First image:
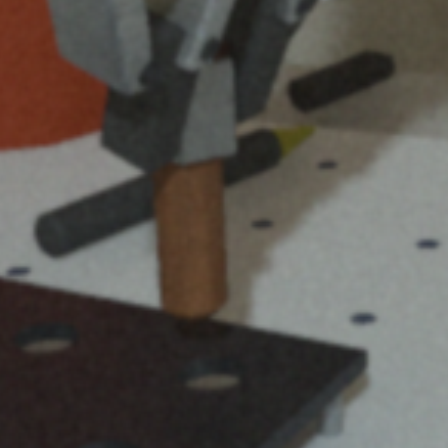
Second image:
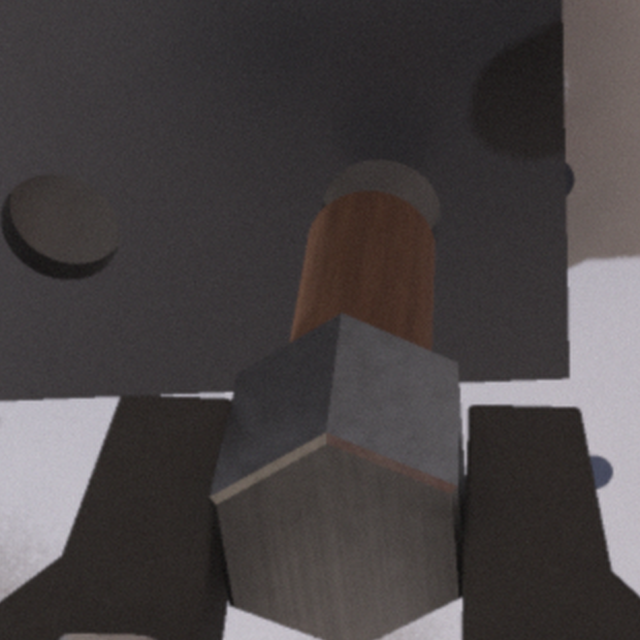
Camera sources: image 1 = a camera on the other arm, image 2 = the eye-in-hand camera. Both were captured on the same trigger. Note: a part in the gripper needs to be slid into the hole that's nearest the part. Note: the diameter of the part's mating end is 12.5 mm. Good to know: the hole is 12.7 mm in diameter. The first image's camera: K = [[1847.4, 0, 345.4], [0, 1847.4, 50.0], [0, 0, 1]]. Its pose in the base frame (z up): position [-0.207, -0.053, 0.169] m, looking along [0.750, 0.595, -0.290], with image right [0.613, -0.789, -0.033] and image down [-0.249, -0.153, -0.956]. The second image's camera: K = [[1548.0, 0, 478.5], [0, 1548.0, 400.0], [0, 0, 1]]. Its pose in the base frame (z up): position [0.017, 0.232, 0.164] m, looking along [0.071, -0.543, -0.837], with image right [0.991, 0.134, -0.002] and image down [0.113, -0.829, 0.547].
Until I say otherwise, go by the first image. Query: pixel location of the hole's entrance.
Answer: [212, 372]
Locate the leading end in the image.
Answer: [194, 309]
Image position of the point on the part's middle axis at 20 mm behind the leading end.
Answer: [189, 206]
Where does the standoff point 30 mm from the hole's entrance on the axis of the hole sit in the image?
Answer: [203, 219]
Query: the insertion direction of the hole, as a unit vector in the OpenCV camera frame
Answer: [0.03, 0.96, 0.29]
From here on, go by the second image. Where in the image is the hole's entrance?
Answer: [381, 214]
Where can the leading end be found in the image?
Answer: [372, 240]
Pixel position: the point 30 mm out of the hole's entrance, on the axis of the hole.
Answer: [363, 362]
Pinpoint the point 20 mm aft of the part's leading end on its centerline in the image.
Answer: [361, 345]
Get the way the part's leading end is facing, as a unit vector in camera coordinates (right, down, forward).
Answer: [-0.01, -0.55, 0.83]
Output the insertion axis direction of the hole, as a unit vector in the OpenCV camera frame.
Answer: [0.00, -0.55, 0.84]
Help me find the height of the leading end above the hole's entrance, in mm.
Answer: 12.0
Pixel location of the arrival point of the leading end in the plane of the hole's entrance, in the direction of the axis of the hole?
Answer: [379, 187]
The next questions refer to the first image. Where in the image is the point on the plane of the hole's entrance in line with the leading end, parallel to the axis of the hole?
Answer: [198, 369]
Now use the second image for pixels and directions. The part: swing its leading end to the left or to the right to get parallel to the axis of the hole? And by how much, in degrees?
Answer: 1° right
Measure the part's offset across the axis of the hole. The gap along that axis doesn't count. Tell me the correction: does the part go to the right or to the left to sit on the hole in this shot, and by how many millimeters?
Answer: To the right, 0.6 millimeters
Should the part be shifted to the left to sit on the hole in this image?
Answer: No
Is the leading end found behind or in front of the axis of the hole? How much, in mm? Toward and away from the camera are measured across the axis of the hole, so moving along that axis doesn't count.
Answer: 3.0 mm in front
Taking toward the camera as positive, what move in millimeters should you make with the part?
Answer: -3.0 mm
